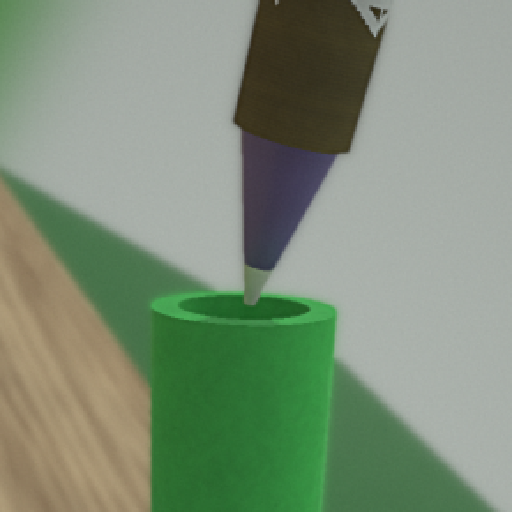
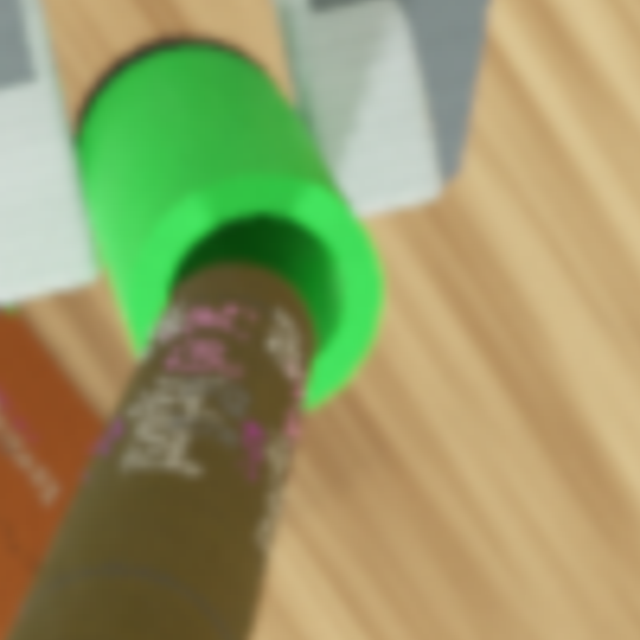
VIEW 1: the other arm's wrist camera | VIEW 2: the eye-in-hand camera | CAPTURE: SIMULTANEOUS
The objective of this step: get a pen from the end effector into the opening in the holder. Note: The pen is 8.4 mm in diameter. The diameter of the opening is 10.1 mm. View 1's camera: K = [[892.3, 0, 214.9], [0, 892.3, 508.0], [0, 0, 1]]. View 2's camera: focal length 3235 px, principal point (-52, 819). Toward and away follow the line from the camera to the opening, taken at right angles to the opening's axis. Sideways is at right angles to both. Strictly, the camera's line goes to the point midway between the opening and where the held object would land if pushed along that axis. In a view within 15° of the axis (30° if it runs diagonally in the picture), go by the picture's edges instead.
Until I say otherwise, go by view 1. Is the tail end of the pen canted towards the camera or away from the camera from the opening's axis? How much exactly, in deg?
9 deg towards
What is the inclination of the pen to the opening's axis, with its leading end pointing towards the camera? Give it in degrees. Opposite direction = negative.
-9
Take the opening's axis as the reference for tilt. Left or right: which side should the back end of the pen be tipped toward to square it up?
Left
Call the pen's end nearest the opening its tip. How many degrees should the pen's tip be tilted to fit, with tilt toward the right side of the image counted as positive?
11°
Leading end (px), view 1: (249, 303)
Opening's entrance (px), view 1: (243, 306)
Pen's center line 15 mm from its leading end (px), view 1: (302, 91)
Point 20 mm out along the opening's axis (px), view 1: (256, 4)
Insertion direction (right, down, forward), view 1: [-0.03, 0.92, 0.39]
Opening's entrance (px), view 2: (255, 301)
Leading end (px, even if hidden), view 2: (249, 302)
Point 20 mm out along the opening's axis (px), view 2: (316, 429)
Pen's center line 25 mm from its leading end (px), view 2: (216, 399)
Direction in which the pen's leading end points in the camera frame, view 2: [0.15, -0.33, 0.93]
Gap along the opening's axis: 0 mm
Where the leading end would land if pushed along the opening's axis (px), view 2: (248, 301)
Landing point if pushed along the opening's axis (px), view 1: (249, 306)
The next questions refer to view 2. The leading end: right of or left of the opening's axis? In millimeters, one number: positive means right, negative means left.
0
